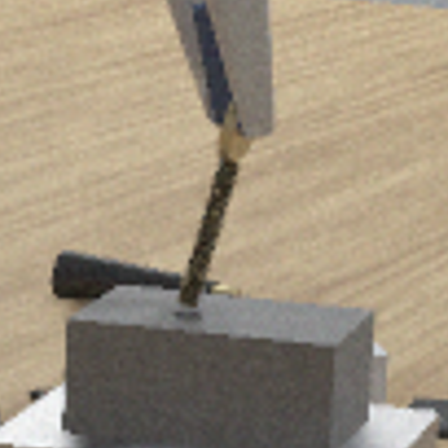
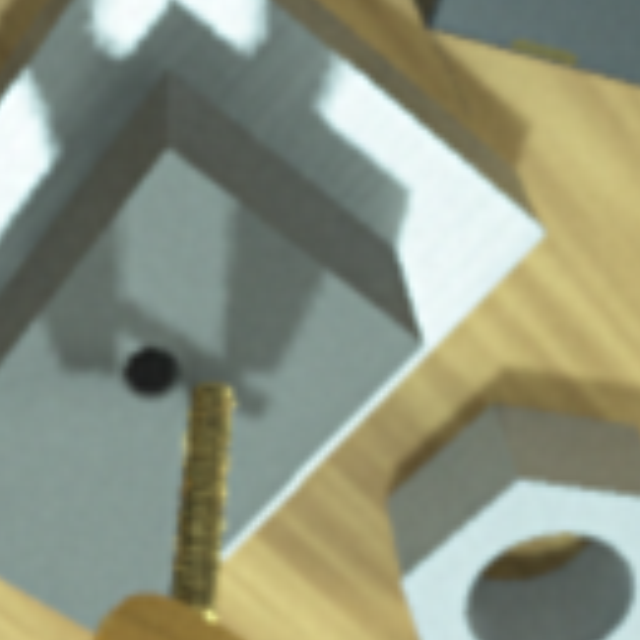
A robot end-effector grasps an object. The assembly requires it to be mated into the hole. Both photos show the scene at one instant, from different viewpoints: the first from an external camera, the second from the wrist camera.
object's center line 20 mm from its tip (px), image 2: x=199, y=531
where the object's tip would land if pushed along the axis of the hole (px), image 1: x=186, y=307
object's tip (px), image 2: x=211, y=396

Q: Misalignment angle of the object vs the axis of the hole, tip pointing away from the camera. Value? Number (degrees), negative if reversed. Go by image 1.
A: 0
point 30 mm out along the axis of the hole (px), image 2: x=148, y=534
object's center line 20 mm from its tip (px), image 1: x=214, y=212
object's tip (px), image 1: x=187, y=304
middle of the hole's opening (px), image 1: x=187, y=315
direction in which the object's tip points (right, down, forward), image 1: [-0.29, 0.95, 0.06]

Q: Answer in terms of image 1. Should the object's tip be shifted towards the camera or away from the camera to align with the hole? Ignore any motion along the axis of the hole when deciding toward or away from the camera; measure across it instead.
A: towards

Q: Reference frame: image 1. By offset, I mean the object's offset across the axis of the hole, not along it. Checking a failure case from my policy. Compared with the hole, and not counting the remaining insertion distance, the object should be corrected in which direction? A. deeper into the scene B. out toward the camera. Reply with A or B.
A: B
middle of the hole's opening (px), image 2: x=150, y=373
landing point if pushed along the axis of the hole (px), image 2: x=211, y=393

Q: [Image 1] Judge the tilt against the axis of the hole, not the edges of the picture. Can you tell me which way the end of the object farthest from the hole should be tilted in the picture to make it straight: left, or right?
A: Left

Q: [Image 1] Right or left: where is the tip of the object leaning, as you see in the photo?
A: left
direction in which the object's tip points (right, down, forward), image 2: [0.08, -0.80, 0.60]
